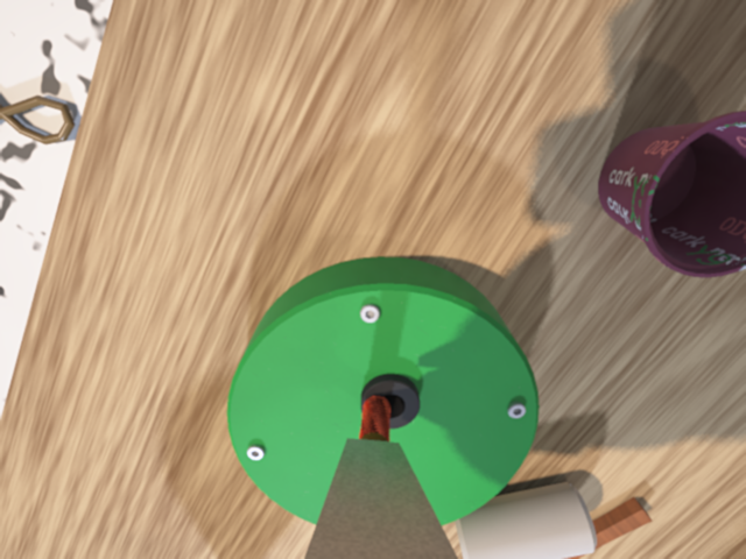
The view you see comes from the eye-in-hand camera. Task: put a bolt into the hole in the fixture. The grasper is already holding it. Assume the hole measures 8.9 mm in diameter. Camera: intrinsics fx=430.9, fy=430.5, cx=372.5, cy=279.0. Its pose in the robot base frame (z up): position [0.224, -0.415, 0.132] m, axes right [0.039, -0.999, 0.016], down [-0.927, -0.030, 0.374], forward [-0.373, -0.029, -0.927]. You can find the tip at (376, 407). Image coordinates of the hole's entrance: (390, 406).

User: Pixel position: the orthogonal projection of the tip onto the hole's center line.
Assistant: (390, 409)

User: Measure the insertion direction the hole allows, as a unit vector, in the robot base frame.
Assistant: [0.00, 0.00, -1.00]

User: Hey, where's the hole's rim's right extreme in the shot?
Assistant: (405, 405)

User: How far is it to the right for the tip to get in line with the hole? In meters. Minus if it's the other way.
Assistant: 0.0040

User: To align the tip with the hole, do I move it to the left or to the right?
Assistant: right

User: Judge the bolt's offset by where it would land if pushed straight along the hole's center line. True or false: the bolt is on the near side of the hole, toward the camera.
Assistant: True

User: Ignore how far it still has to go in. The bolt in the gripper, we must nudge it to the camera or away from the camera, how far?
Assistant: Away from the camera, 1.0 mm.

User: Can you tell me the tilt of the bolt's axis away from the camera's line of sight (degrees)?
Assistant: 32.0°

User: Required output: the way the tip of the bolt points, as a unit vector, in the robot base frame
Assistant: [-0.11, -0.07, -0.99]

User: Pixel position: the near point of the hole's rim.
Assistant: (389, 394)

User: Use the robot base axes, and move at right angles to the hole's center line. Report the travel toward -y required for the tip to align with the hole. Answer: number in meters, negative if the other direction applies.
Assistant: 0.0041

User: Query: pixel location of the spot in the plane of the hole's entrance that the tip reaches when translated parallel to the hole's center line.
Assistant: (376, 404)

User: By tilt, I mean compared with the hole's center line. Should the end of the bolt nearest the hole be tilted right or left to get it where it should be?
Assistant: left

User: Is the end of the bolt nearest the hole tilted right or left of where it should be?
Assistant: right

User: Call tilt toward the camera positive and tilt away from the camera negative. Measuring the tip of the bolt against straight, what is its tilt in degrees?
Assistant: -6.7°

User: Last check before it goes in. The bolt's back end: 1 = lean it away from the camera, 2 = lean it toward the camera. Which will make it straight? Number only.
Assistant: 1

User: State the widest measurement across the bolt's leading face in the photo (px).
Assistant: 26 px

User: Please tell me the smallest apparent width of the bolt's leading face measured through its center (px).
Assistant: 23 px

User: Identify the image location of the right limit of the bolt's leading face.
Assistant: (389, 407)

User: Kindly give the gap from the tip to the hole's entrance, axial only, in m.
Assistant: 0.0013 m

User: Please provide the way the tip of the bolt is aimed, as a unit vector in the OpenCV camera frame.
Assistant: [0.05, -0.27, 0.96]
